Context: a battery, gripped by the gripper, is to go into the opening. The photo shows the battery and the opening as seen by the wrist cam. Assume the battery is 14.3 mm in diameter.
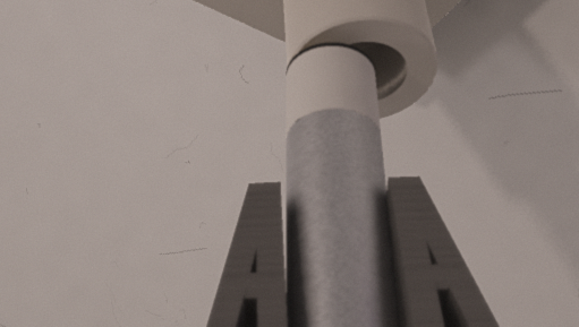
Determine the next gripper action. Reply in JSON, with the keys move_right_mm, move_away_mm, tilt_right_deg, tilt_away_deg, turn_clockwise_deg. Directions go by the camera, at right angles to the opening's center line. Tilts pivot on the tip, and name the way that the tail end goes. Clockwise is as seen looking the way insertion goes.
{"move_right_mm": 5.3, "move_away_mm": 3.1, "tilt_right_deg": 2, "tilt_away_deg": 0, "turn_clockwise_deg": 0}
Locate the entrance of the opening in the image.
(363, 73)
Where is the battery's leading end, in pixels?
(330, 72)
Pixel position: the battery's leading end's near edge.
(325, 40)
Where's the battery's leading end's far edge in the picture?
(334, 101)
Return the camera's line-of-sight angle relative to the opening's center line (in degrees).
46
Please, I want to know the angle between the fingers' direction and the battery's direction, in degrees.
2
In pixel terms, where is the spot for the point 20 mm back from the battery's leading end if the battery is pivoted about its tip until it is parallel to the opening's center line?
(340, 170)
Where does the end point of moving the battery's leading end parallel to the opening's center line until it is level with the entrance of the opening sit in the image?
(329, 64)
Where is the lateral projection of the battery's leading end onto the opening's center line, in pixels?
(364, 81)
